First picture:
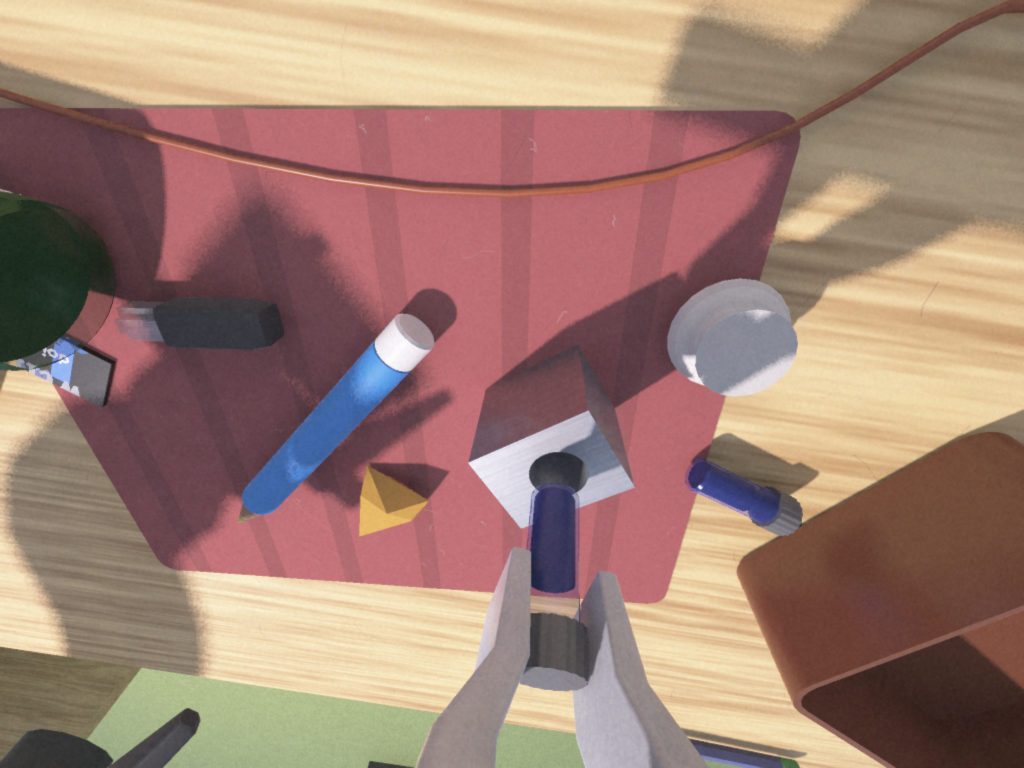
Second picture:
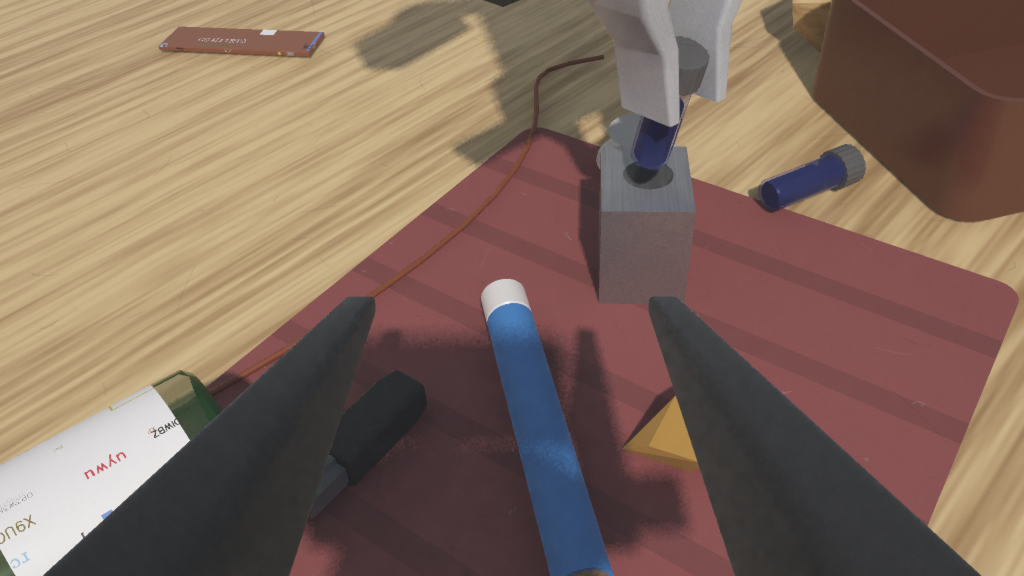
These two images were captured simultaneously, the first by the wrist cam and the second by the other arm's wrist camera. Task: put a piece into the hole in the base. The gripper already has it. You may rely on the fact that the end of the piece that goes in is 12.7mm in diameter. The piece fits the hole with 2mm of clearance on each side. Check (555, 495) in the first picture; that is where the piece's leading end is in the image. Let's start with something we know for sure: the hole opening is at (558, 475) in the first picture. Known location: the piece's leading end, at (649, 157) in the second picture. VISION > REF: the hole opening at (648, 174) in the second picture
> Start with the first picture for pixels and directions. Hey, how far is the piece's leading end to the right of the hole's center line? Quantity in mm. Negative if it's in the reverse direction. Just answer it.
-1.1

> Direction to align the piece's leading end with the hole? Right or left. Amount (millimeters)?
Right, 1.1 mm

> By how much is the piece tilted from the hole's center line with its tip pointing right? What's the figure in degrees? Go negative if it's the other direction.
3

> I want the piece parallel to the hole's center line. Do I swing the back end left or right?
Right

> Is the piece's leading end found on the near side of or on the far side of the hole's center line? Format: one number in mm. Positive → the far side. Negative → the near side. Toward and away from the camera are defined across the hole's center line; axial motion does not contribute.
0.3

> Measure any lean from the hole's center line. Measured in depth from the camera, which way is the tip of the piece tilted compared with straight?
Toward the camera

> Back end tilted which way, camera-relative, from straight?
Away from the camera.
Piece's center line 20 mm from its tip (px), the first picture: (551, 570)
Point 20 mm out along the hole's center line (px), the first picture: (560, 532)
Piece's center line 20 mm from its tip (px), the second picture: (664, 110)
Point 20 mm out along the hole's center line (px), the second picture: (652, 122)
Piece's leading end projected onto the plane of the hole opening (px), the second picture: (647, 176)
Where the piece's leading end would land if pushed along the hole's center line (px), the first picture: (554, 476)
